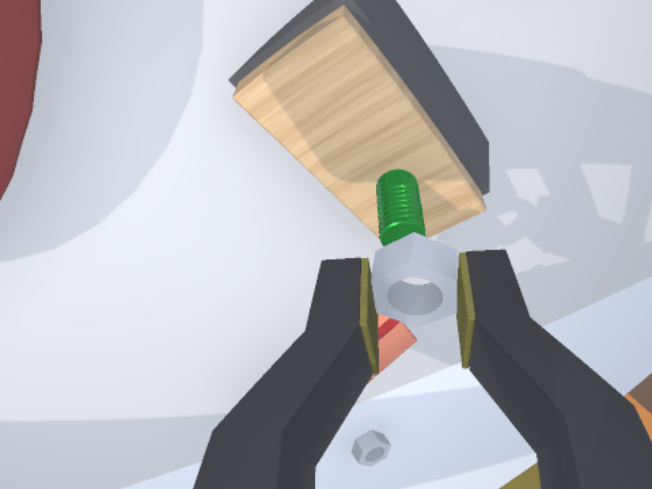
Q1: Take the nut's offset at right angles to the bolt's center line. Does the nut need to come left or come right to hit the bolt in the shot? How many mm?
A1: Left, 2.6 mm
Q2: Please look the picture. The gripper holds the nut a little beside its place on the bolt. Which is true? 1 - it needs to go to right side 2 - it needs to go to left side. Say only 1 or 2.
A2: 2
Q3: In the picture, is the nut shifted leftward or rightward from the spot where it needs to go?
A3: It's shifted rightward.
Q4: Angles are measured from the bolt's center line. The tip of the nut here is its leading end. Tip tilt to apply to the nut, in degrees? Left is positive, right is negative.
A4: +8°
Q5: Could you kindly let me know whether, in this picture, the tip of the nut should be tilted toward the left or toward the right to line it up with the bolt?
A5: The tip should be tilted toward the left.
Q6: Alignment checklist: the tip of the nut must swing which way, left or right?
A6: left
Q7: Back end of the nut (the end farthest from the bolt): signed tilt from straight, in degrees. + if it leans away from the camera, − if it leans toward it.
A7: -7°
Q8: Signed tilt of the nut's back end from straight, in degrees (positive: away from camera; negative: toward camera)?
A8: -7°
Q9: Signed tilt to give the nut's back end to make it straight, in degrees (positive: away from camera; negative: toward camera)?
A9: +7°
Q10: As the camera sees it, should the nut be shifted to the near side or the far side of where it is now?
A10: the near side
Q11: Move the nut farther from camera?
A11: No
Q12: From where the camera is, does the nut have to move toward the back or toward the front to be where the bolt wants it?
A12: front
